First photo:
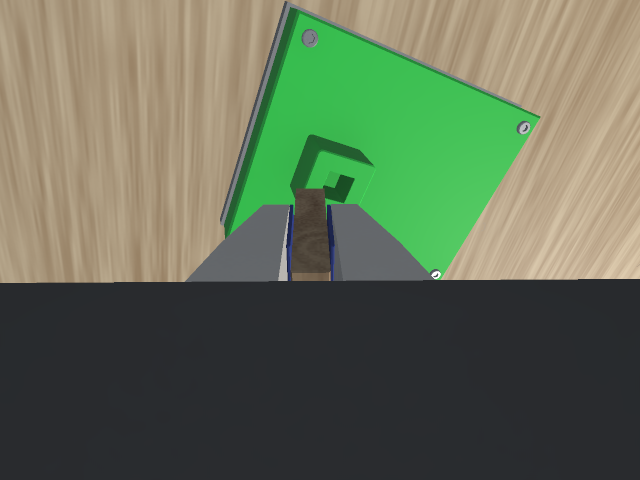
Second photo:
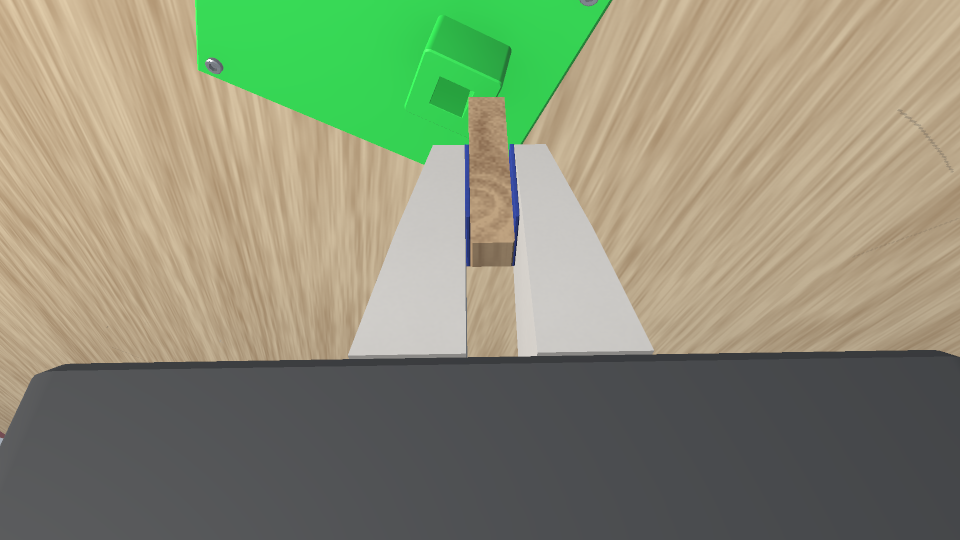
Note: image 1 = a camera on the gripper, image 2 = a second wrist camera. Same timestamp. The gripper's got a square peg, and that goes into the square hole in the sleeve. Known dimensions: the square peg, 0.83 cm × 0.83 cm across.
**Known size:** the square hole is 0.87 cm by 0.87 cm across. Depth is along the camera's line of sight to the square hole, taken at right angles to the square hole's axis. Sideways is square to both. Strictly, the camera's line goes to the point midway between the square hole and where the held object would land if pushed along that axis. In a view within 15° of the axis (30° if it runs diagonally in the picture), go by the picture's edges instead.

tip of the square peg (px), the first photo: [310, 200]
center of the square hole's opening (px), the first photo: [336, 187]
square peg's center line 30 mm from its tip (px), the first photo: [310, 255]
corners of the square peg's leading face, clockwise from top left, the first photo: [296, 188], [324, 187], [323, 213], [296, 213]
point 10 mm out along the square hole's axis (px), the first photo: [345, 201]
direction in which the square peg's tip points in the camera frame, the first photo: [-0.01, -0.52, 0.85]
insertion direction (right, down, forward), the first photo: [-0.22, -0.53, 0.82]
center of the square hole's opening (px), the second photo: [451, 98]
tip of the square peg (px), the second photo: [486, 110]
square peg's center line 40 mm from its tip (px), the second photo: [491, 245]
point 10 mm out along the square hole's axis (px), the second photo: [442, 124]
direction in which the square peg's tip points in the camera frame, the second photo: [-0.02, -0.81, 0.58]
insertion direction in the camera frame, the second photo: [0.18, -0.79, 0.59]
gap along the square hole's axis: 5 mm
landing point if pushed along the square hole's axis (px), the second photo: [489, 98]
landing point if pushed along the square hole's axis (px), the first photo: [307, 194]
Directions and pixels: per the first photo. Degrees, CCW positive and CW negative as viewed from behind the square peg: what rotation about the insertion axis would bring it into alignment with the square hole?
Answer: -21°
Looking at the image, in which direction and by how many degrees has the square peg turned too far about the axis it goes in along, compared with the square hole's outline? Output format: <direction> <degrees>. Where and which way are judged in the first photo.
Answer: counterclockwise 21
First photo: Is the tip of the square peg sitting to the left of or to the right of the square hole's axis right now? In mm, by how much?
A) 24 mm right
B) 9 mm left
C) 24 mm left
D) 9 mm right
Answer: B
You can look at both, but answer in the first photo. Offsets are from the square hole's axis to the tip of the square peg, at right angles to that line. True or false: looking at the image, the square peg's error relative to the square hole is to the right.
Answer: False
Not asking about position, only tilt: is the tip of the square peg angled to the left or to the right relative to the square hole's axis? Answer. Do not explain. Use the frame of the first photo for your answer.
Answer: right
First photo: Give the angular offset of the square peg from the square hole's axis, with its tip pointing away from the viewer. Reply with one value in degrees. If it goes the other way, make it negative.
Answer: 6
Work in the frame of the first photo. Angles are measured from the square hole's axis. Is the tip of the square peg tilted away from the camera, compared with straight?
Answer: Yes
